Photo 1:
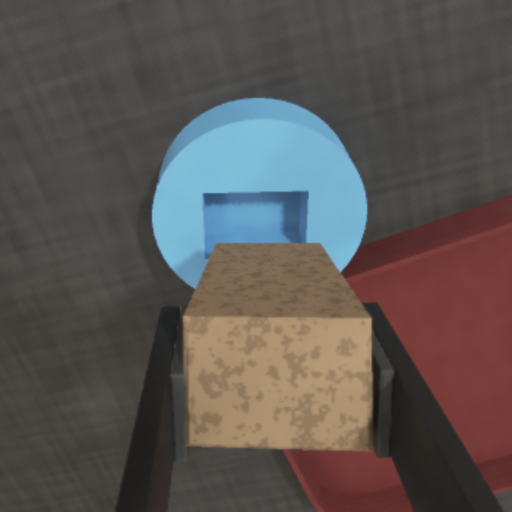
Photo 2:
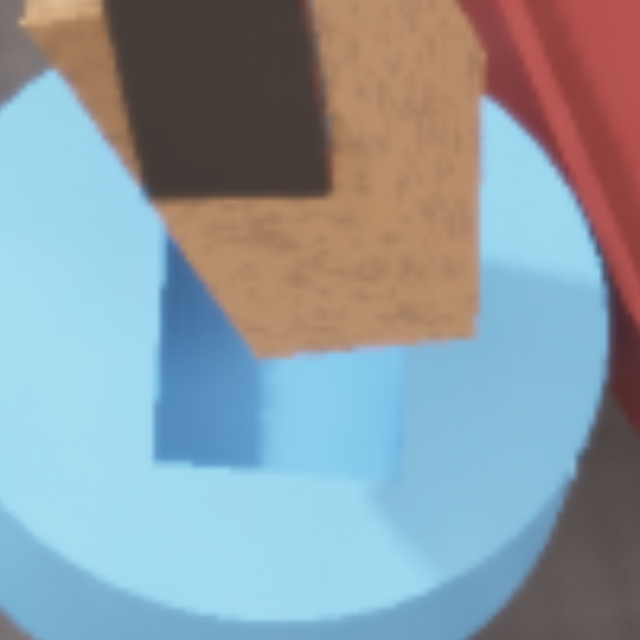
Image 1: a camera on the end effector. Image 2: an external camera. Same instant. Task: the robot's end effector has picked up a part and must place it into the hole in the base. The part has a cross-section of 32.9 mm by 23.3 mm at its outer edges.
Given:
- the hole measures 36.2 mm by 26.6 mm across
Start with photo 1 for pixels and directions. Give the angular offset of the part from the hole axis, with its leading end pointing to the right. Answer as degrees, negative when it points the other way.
+1
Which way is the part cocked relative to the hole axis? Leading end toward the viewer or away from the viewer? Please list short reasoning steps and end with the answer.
If it were straight, the part would be seen about 37° from end-on
It's seen about 13° from end-on
Its back end leans 37 - 13 = 24° toward the viewer, so its leading end points away from the viewer
So: Away
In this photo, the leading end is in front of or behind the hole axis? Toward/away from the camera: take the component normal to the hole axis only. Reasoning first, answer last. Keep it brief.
Photo 1: leading end at (268, 278), hole at (255, 225)
Photo 2: leading end at (374, 210), hole at (282, 323)
Let g be the gap along the axis, d the offset away from photo 1's camera, and s the offset to the right in photo 1
s ≈ 2.0 mm
In photo 1 it looks 17.0 mm out along the axis: 0.52 g + 0.86 d - 0.01 s = 17.0
In photo 2 it looks 6.4 mm across the axis (right is positive): 0.96 d - 0.29 s = 6.4
Solving: g = 20.7 mm, d = 7.3 mm
So: Behind
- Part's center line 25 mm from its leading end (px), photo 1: (269, 300)
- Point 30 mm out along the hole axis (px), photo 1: (261, 277)
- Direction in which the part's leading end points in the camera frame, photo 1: [0.07, -0.02, 1.00]
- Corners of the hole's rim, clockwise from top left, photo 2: (167, 169), (410, 188), (400, 482), (151, 462)
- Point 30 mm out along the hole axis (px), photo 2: (317, 184)
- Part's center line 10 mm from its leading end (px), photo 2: (348, 168)
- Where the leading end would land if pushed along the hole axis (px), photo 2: (348, 306)
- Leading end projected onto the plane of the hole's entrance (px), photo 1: (263, 242)
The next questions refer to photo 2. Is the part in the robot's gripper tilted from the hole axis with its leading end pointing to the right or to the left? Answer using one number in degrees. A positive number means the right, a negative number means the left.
+22
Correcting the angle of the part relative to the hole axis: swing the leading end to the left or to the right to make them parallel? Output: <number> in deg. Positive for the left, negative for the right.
+22
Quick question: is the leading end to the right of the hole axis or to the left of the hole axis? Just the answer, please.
Right
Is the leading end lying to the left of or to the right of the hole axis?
Right
